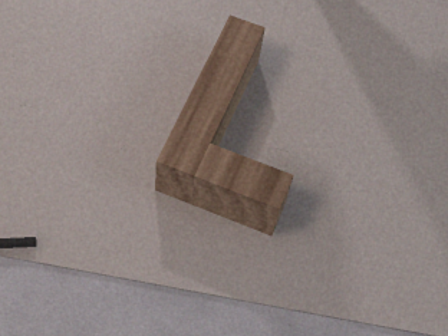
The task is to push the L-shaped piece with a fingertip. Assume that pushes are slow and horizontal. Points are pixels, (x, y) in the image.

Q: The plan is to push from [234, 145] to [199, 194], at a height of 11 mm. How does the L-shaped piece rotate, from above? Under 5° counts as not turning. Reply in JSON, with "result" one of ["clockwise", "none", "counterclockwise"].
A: {"result": "clockwise"}
